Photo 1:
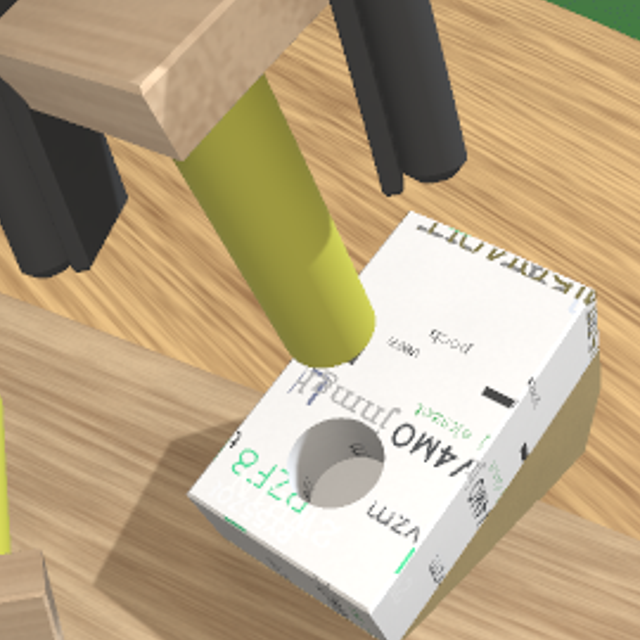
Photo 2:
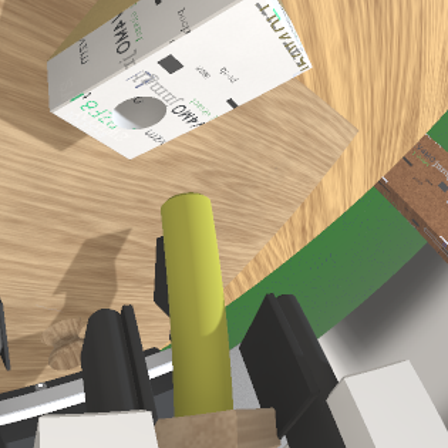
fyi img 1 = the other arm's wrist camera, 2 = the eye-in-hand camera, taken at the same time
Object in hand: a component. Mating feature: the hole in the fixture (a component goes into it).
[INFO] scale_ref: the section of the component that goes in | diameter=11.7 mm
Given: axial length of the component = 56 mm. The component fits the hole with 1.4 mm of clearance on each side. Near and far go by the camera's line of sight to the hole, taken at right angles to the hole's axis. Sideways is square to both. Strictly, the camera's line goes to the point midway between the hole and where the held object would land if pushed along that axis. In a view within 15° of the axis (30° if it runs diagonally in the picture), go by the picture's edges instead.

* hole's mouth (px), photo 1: [335, 462]
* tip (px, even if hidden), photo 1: [331, 332]
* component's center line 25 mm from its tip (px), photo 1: [262, 201]
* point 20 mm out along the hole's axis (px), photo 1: [297, 393]
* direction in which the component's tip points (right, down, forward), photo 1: [0.32, 0.47, 0.82]
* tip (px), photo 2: [185, 202]
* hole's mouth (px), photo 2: [139, 113]
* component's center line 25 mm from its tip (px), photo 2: [197, 309]
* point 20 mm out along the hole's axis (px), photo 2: [150, 182]
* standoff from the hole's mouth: 26.9 mm
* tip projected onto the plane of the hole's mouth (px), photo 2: [166, 106]
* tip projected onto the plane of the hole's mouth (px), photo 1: [377, 433]
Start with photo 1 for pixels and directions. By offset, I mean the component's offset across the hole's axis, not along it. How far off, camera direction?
1.1 mm too far from the camera.
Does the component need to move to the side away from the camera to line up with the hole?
No
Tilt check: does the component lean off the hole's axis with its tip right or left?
right
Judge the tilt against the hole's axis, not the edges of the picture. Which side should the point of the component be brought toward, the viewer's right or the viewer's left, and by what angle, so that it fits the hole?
The viewer's left, 2°
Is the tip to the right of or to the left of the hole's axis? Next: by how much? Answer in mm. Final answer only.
7.3 mm right
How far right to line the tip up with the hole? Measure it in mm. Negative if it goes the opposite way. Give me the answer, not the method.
-7.3
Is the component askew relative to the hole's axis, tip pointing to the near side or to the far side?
near side
